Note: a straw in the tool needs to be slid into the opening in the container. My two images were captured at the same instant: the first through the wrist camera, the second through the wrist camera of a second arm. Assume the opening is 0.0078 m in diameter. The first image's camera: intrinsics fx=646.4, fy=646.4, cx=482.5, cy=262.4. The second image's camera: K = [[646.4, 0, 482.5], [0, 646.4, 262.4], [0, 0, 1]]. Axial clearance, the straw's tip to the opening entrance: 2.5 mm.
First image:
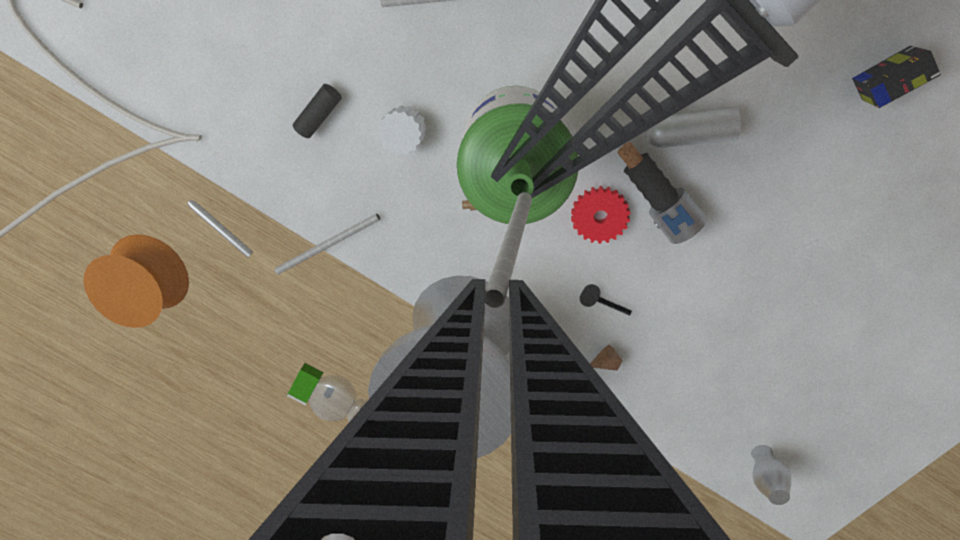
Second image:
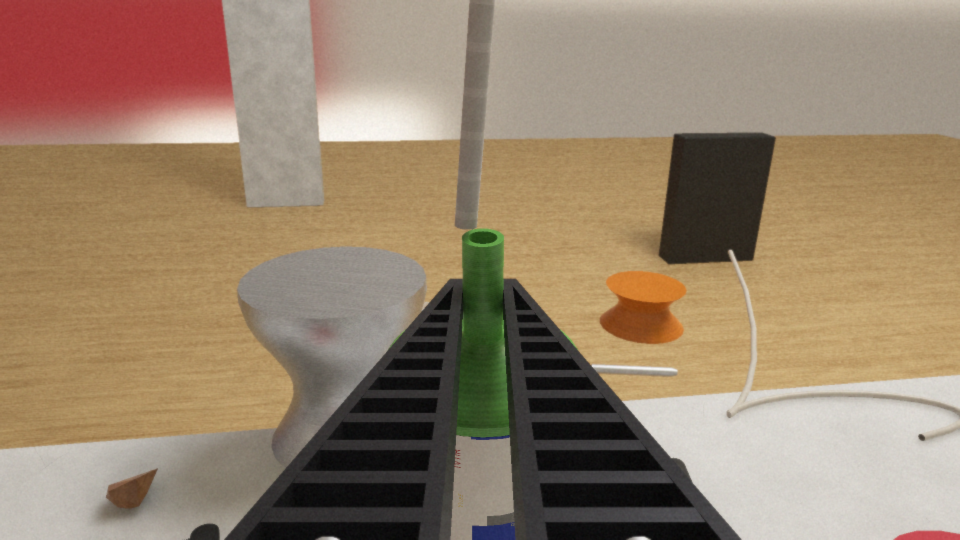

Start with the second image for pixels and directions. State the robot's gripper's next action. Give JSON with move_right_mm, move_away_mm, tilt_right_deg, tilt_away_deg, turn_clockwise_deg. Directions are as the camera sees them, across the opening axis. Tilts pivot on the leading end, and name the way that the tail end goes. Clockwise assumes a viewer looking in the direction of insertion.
{"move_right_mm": 4.6, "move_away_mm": -2.0, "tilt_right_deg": -5, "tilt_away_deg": -5, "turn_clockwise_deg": 0}
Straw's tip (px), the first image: [524, 199]
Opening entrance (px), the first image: [519, 187]
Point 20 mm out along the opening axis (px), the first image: [521, 200]
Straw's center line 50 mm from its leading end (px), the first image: [512, 238]
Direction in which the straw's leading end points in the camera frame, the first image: [0.14, -0.36, 0.92]
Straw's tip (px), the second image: [465, 225]
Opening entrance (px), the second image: [482, 237]
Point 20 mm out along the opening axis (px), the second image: [482, 166]
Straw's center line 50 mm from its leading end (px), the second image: [480, 28]
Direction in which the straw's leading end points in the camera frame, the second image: [-0.08, 0.92, 0.39]
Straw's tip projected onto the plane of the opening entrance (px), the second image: [465, 234]
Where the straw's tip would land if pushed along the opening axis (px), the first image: [524, 197]
